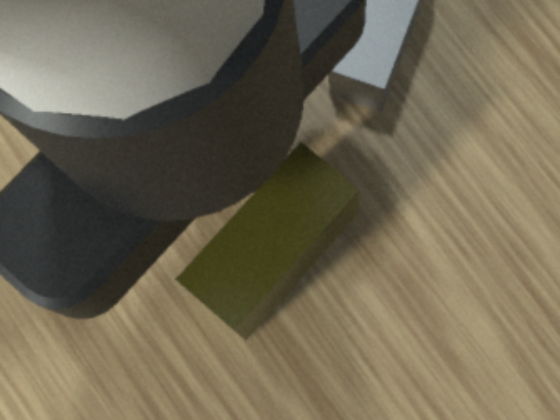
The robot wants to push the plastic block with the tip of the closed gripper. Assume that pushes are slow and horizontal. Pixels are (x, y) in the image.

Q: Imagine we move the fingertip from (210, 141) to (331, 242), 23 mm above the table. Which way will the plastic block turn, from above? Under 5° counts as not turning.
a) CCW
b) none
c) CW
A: c
